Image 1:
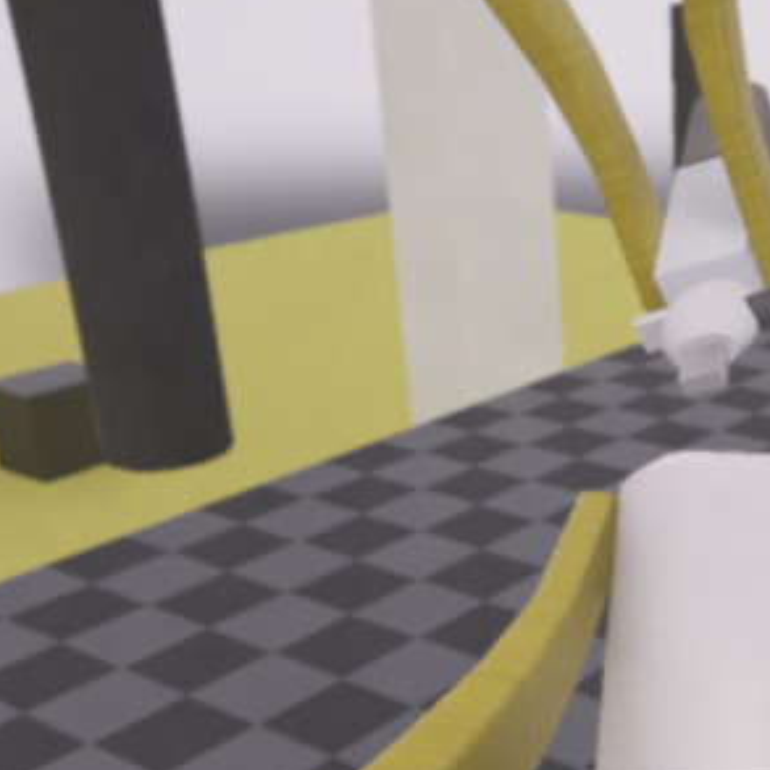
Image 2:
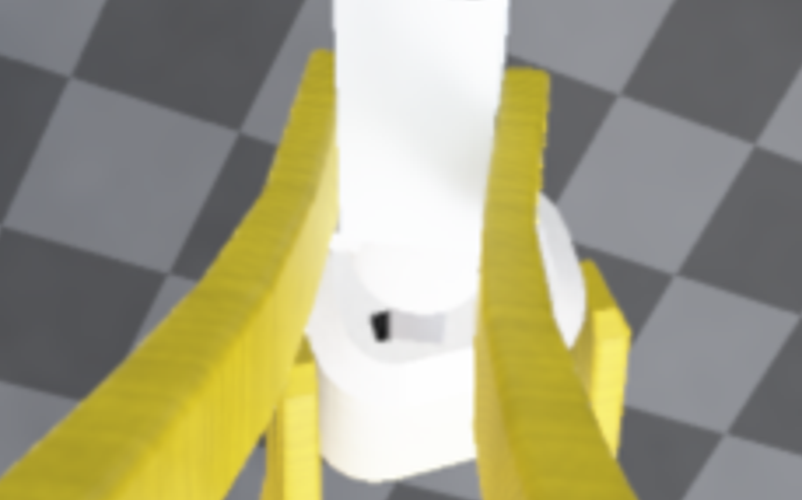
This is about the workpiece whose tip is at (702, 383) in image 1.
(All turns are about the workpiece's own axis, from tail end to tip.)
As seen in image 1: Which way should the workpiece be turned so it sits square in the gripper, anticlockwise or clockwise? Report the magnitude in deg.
0 degrees
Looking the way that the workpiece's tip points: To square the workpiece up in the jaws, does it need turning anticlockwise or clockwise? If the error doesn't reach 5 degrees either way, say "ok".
ok
